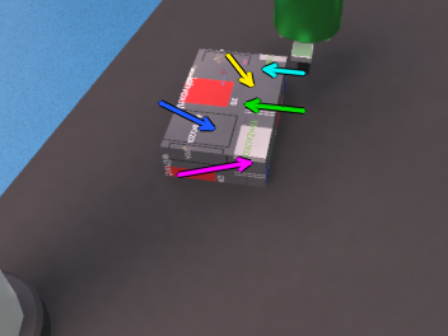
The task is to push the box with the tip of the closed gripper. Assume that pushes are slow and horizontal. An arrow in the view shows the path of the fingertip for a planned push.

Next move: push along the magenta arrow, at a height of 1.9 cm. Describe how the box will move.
It slides, and turns counterclockwise by about 15° (seen from above).
